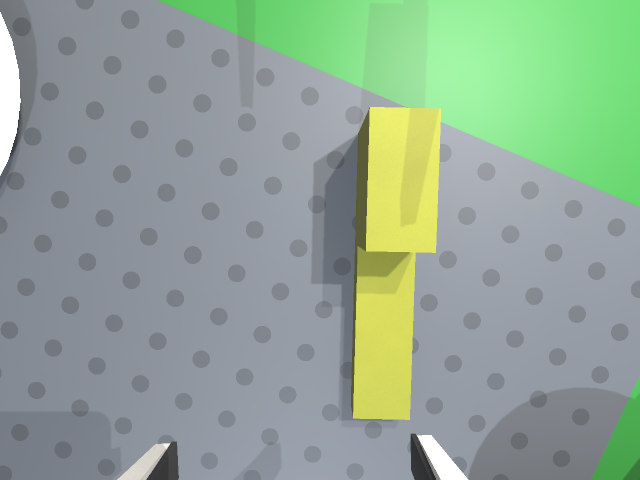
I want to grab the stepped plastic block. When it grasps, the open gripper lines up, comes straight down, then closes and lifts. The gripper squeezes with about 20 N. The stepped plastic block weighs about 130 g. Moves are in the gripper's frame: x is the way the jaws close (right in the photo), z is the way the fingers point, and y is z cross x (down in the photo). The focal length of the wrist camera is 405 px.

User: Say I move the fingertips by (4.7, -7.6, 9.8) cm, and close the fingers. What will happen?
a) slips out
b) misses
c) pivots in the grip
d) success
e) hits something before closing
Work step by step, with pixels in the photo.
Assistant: Open fingertips: (322, 209) and (453, 204)
Their height above the table: 1.3 cm
Way in: clear.
The fingers overlap it by 4.1 cm from their tips.
Width at the pads: 3.0 cm
Once gripped, the pads press on it head-on.
Weight: about 130 g
Center of mass: (388, 234), 1.4 cm horizontally from the middle of where it's gripped
The pads can hold that.
Answer: d

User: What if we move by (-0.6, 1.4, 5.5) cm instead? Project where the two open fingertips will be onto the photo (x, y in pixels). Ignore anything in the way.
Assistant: (209, 417) and (368, 412)
